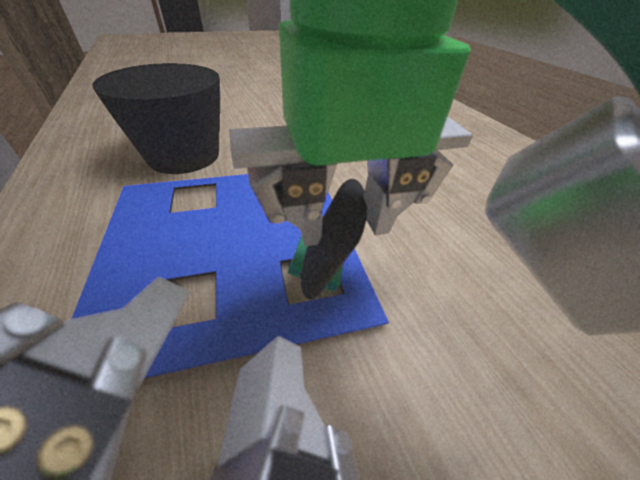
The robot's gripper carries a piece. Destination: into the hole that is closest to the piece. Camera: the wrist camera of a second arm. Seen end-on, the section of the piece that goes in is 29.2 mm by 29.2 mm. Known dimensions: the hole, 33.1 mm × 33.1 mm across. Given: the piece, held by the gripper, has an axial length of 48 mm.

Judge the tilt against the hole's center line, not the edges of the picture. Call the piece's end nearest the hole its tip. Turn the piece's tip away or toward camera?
toward
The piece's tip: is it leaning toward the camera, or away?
away
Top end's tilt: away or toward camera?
toward
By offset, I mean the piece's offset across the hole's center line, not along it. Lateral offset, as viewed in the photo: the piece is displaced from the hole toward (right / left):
Right
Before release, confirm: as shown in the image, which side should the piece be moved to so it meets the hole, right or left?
Left
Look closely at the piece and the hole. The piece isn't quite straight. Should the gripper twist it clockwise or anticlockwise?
anticlockwise
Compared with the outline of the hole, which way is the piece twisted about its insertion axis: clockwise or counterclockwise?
It's twisted clockwise.
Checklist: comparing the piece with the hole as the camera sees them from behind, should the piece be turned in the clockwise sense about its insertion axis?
No
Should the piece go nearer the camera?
Yes
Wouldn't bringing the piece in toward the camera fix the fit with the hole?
Yes
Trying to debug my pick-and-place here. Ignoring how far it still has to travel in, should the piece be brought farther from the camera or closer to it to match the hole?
Closer
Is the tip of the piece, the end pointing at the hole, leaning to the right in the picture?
No
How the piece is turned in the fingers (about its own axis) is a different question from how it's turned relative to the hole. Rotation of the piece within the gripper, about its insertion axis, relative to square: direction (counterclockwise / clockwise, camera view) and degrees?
clockwise, 27.1°
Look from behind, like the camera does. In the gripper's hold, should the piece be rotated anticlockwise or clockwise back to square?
It should be rotated anticlockwise by 27.1 degrees.
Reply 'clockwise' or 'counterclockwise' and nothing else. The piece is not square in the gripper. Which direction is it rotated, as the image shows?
clockwise
